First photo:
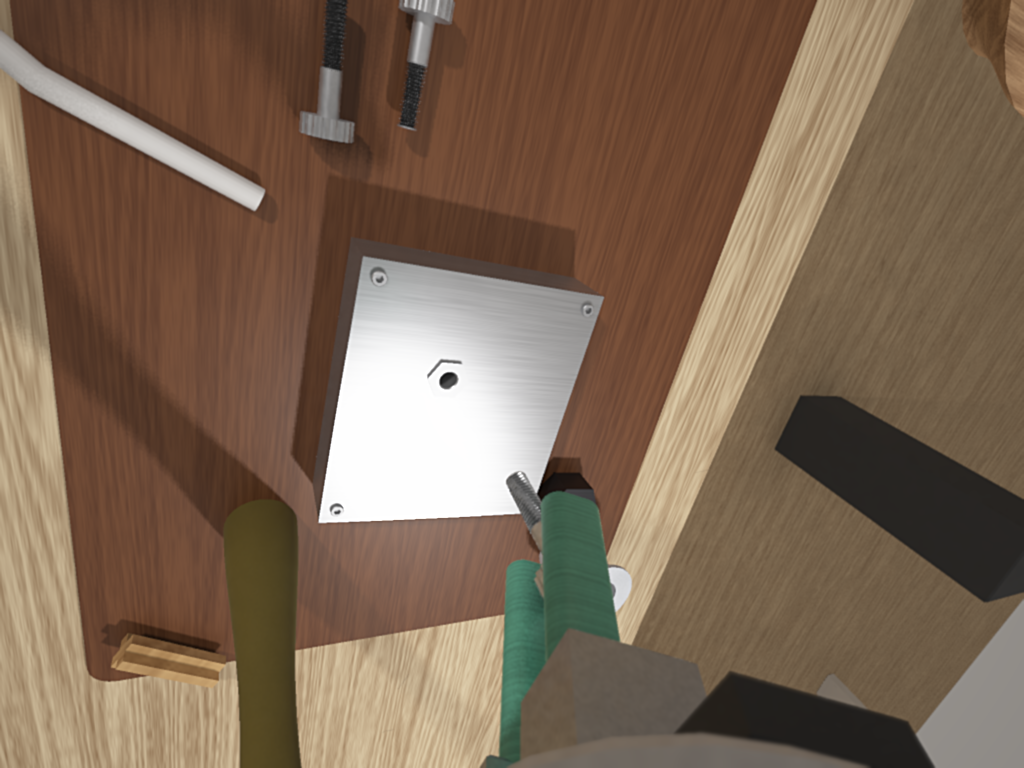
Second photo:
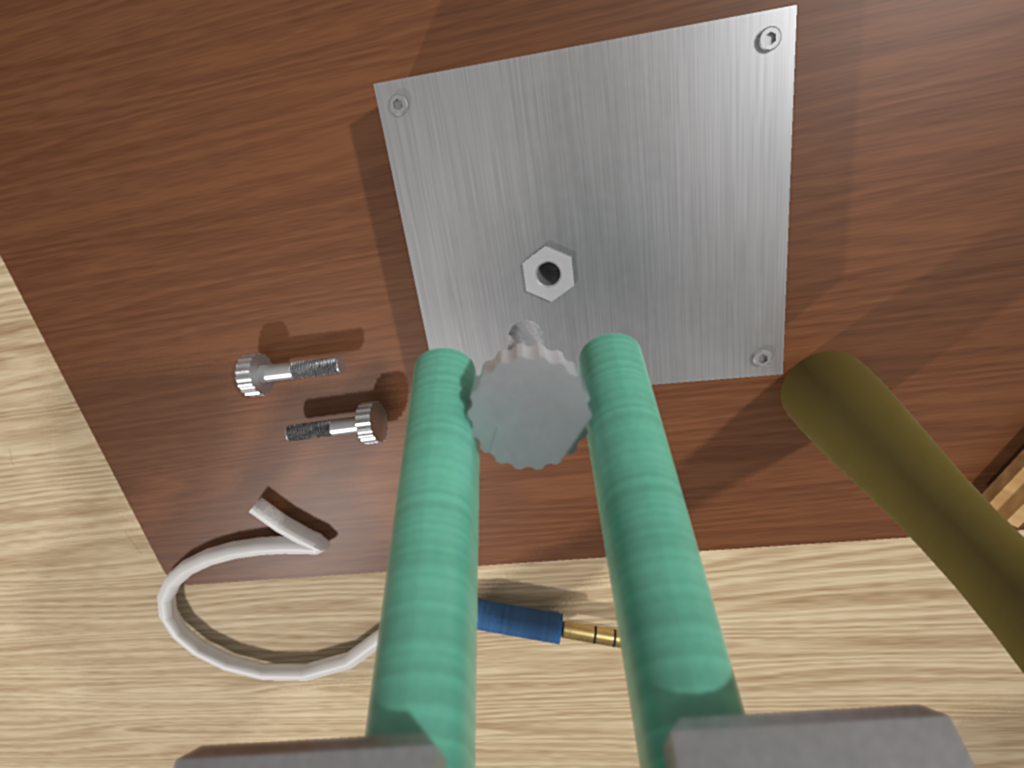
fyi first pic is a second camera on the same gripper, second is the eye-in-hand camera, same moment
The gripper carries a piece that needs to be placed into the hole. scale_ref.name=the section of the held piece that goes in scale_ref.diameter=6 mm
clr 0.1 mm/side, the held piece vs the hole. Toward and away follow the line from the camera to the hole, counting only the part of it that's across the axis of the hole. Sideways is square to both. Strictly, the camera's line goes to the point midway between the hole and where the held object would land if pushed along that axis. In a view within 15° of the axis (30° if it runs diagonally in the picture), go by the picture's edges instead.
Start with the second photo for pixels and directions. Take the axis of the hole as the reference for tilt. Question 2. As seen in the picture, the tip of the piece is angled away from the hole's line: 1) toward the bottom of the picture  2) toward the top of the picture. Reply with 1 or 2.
1
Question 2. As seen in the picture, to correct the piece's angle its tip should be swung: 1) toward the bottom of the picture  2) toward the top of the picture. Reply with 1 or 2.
2
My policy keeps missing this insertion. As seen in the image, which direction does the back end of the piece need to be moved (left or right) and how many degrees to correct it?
Left, 7 degrees
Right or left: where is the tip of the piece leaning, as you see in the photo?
left
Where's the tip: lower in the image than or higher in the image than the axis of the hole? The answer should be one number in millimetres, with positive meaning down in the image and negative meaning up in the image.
-1.1
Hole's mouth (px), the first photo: (448, 380)
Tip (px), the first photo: (515, 479)
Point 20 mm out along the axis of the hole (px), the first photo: (467, 410)
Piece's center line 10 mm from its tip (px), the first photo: (530, 507)
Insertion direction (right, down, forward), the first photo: [-0.38, -0.46, 0.80]
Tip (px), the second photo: (525, 336)
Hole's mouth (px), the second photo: (548, 274)
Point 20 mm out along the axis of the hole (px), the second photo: (542, 292)
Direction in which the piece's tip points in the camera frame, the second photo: [0.01, -0.35, 0.94]
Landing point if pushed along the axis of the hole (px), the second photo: (548, 270)
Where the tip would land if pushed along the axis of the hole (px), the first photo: (451, 381)
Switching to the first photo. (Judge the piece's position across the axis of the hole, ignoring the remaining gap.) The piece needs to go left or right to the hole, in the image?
Left
